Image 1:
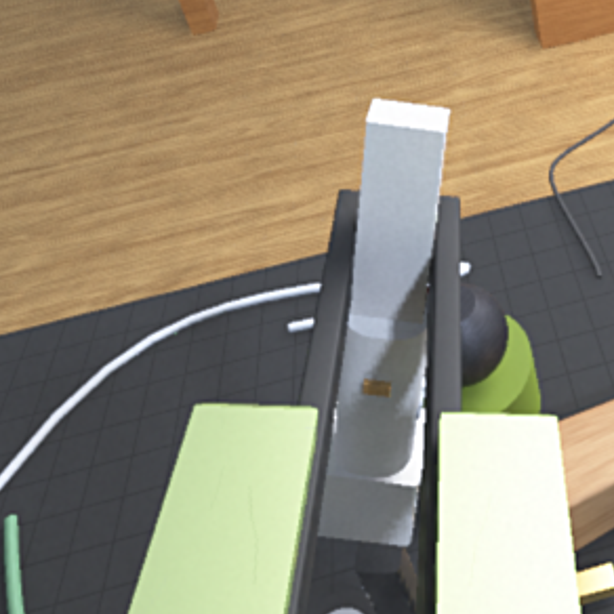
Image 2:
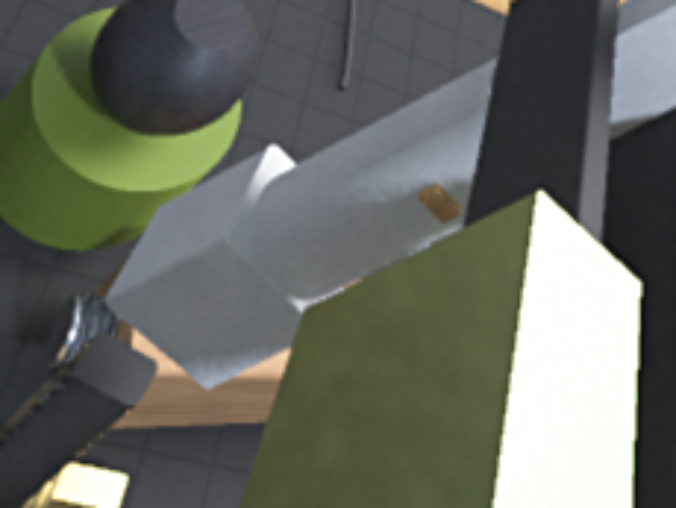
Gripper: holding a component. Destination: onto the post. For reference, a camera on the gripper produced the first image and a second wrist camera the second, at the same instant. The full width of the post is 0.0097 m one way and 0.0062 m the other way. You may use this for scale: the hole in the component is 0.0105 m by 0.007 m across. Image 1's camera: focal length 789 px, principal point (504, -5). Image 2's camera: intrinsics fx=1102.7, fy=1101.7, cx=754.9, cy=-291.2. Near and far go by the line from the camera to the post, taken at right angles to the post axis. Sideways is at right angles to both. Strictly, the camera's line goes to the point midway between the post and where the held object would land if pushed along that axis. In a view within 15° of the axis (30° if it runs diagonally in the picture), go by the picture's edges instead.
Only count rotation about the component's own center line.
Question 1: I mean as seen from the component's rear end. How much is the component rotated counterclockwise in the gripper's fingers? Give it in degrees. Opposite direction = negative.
-5
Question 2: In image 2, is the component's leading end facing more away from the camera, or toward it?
away
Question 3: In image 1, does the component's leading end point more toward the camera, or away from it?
away
